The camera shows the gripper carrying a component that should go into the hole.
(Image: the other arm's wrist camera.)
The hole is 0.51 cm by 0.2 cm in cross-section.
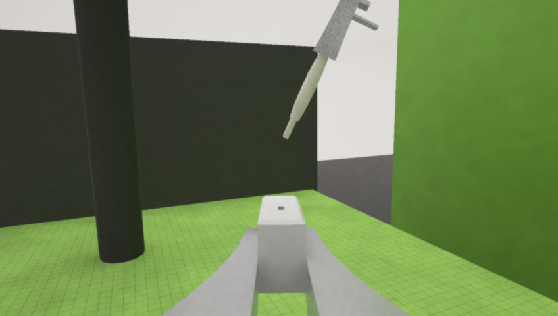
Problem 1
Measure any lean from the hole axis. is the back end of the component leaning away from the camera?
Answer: no
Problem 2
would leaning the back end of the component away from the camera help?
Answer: yes
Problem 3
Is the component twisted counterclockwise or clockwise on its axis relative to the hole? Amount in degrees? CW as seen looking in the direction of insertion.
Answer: Can't tell exactly from this view: probably between 8° clockwise and 21° counterclockwise. A closer look or another angle would help.
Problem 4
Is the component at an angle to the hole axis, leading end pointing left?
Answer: Yes
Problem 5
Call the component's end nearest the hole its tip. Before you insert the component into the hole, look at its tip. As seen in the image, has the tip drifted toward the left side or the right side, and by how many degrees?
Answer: The left side, 24 degrees
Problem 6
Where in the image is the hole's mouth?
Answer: (281, 208)
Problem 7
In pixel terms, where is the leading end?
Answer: (285, 136)
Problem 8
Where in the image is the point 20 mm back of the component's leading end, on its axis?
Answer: (315, 72)
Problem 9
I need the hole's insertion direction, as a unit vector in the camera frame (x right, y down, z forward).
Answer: [0.00, 1.00, 0.08]
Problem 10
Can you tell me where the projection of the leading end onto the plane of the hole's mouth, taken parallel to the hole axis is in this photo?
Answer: (285, 209)
